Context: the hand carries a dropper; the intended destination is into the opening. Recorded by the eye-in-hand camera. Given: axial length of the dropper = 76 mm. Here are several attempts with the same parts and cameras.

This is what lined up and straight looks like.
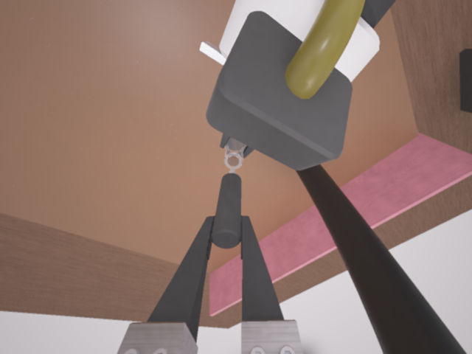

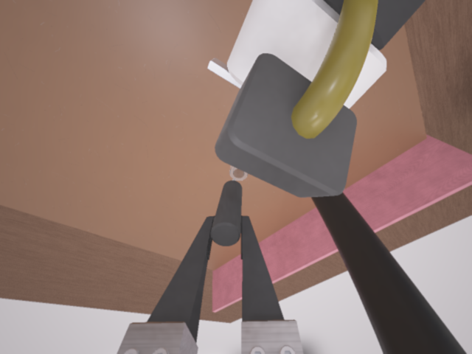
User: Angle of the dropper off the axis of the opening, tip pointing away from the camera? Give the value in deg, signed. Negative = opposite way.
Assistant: +12

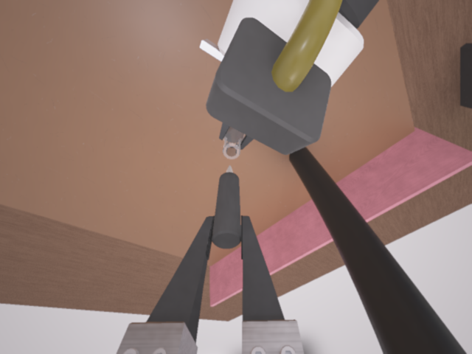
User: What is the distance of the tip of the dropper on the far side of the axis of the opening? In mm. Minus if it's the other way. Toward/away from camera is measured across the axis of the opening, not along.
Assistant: 0.0
